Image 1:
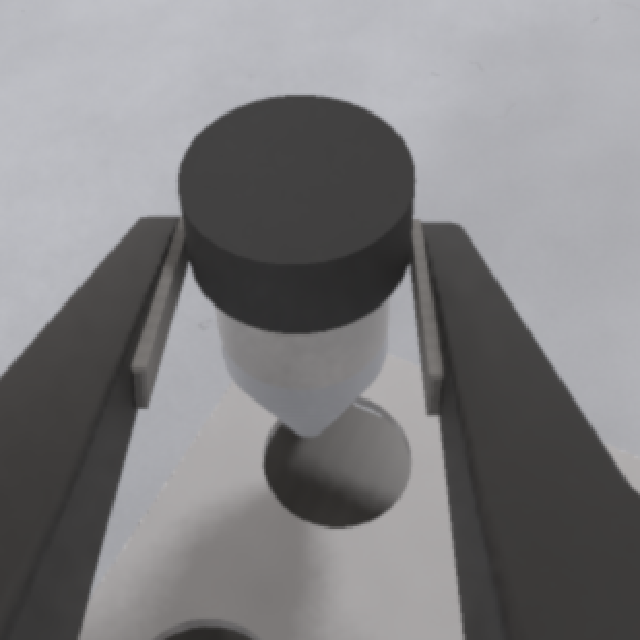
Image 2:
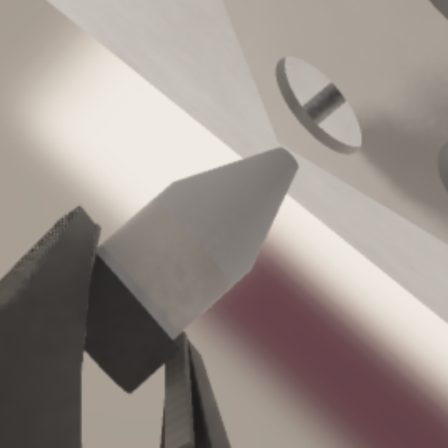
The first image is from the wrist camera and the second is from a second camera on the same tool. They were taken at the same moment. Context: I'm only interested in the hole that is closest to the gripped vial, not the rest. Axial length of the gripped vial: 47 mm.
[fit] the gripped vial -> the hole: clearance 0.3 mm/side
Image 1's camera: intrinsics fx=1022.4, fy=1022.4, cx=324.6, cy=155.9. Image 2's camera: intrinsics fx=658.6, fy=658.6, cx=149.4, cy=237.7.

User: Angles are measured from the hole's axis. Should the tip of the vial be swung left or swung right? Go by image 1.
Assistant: It should be swung left.
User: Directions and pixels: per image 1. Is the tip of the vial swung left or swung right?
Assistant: It's swung right.
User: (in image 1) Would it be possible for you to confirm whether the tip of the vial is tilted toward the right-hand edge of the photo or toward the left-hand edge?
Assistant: It is tilted toward the right-hand edge.
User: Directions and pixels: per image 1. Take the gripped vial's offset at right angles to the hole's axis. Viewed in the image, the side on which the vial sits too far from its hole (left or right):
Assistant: Left
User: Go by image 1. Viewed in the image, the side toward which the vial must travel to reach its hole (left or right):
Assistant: Right
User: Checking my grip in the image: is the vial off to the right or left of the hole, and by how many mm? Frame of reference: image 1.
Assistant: Left, 4 mm
